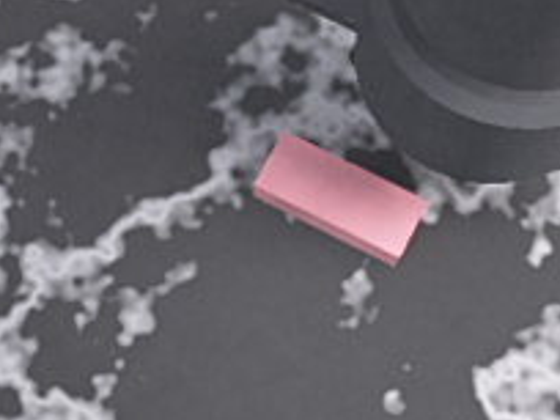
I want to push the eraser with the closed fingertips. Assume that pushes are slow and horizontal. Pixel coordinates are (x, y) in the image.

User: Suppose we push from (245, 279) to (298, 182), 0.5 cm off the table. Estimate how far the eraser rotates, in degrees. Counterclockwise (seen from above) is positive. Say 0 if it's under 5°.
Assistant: -29
